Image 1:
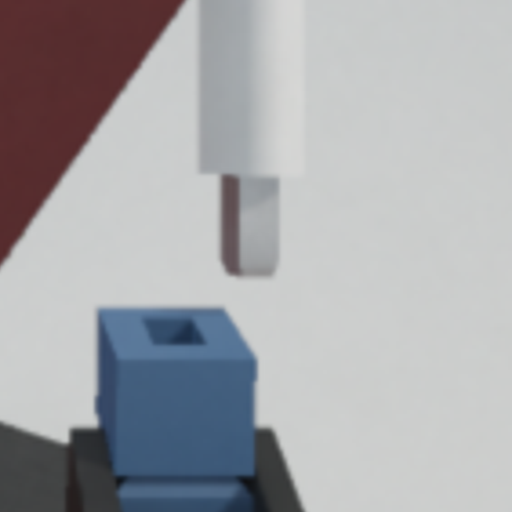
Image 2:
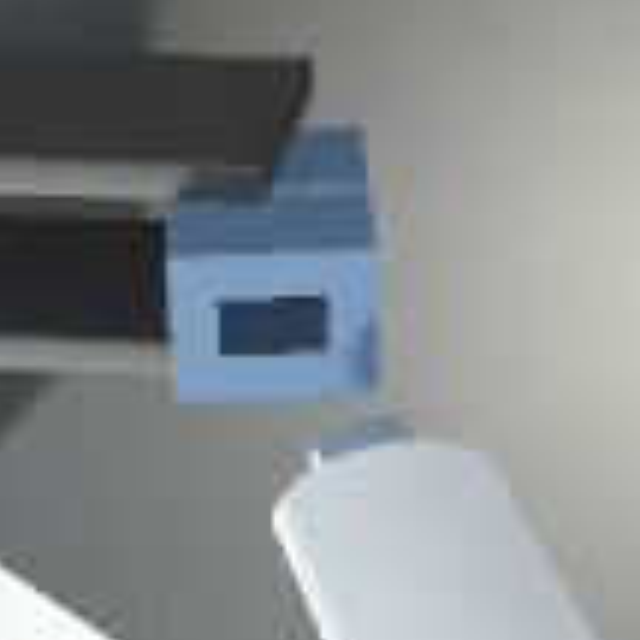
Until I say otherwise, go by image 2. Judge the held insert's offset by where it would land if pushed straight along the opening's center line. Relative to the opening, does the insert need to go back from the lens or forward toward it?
Forward toward the lens, 7.1 mm.
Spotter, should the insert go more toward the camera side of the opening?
Yes
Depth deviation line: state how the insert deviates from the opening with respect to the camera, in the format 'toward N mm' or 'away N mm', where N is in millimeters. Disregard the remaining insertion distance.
away 7.1 mm
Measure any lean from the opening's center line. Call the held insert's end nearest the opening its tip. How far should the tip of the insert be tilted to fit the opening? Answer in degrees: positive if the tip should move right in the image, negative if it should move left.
+12°
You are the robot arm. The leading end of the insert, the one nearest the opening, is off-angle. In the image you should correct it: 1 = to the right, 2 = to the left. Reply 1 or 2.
1
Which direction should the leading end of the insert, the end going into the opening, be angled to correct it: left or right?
right
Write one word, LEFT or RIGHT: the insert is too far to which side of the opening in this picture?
RIGHT
